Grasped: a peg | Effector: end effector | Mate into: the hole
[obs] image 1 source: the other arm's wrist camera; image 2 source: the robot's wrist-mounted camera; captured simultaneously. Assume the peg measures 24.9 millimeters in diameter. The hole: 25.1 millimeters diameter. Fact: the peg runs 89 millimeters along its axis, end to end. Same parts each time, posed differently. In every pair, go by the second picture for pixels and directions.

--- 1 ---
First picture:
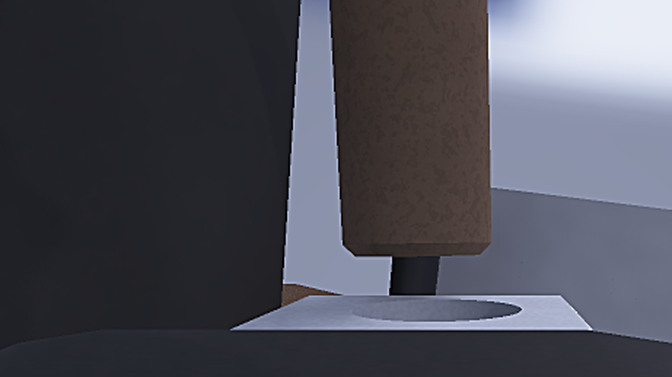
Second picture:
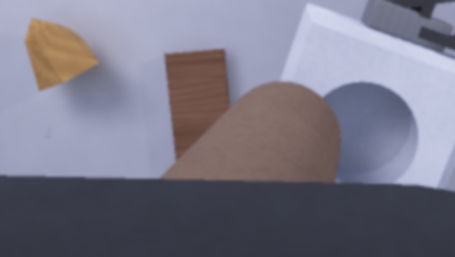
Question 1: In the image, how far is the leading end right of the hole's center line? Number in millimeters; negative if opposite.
-16.8
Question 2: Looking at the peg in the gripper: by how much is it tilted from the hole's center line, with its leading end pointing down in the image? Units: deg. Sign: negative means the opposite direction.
-0.1
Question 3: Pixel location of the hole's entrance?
(361, 138)
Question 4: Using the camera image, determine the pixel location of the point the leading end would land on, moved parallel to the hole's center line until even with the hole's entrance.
(285, 131)

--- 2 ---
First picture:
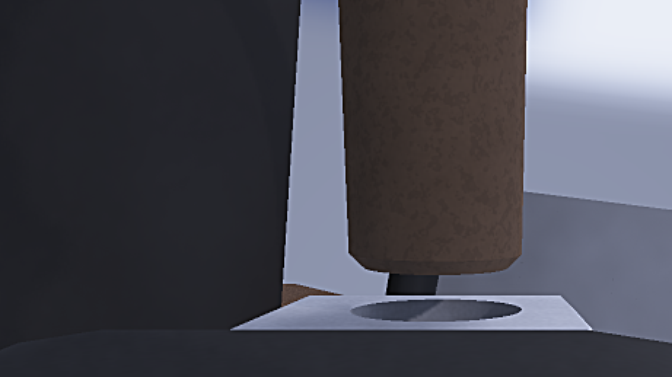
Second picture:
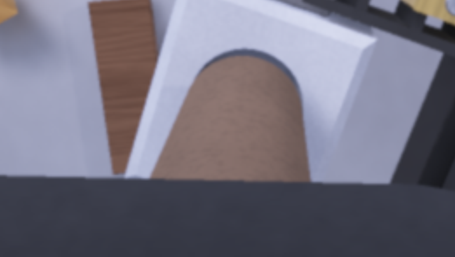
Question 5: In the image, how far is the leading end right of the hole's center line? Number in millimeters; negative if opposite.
-0.1
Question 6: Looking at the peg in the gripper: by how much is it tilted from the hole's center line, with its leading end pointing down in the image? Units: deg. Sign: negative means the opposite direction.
-0.1
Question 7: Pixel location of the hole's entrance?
(246, 105)
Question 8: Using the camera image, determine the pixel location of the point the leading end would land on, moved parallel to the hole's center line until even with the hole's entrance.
(245, 105)
